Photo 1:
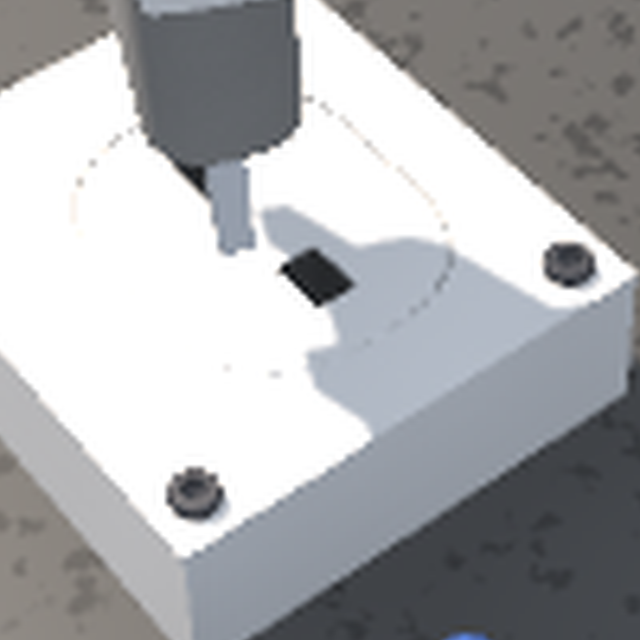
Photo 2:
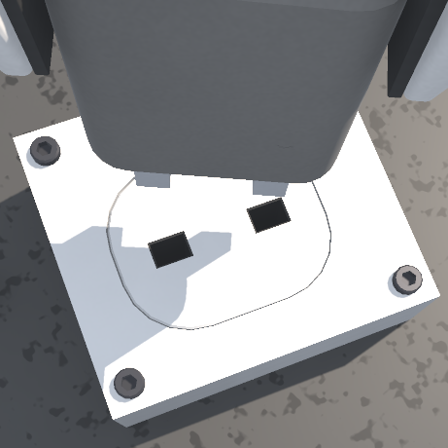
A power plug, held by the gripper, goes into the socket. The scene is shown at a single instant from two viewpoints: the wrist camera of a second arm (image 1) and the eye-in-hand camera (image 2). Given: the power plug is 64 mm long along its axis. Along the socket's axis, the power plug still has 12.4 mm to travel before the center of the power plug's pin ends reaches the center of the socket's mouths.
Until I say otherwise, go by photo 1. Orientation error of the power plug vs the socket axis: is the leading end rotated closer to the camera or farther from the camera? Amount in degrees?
1° closer
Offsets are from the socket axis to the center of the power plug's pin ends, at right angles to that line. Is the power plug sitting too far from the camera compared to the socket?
No
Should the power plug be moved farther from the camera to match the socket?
Yes
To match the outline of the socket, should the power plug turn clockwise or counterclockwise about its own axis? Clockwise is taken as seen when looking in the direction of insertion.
Counterclockwise
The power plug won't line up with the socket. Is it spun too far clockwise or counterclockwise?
It's spun 24° too far clockwise.
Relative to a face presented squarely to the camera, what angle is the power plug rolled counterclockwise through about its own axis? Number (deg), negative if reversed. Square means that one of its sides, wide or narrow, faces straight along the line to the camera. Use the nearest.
+7
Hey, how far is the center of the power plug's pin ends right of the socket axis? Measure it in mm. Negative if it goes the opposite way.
-4.8
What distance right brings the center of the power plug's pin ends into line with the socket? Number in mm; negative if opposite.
+4.8
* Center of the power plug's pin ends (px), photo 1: (213, 169)
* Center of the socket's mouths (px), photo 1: (259, 222)
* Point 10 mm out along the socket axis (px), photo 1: (255, 163)
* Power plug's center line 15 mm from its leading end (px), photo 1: (202, 72)
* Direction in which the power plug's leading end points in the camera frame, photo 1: [0.07, 0.72, 0.69]
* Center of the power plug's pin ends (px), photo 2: (211, 183)
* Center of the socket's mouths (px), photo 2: (219, 232)
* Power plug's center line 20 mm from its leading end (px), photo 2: (214, 129)
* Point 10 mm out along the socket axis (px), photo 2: (220, 213)
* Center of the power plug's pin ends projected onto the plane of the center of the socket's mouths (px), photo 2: (211, 208)
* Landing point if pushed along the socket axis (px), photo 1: (220, 243)
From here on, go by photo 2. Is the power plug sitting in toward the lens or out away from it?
out
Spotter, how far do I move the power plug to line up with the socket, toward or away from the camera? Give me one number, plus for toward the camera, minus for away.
+5.2 mm
